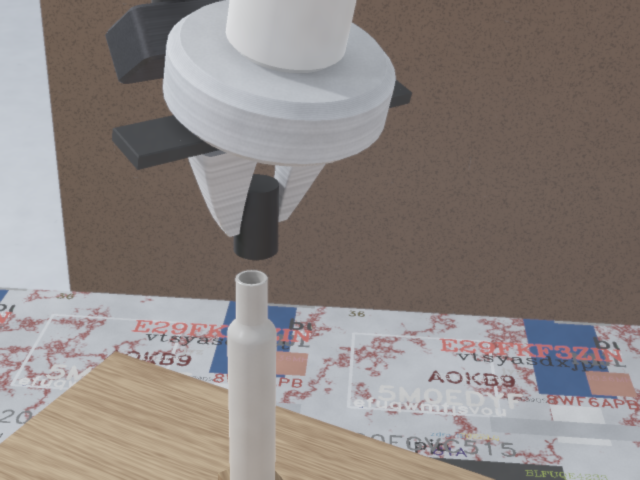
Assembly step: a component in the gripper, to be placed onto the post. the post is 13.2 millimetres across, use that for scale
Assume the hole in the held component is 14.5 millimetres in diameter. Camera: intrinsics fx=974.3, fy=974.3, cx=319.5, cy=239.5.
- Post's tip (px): [251, 277]
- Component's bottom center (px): [255, 249]
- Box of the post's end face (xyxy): [235, 269, 267, 285]
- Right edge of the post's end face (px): [267, 277]
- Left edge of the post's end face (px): [235, 277]
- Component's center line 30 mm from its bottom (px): [255, 183]
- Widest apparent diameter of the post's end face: 32 px
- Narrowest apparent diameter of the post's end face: 16 px
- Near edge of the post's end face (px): [251, 285]
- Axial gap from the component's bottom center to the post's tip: 12.0 mm
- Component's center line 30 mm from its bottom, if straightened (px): [255, 183]
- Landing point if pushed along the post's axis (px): [256, 275]
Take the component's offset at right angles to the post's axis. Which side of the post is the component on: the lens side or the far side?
the far side
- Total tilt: 0°
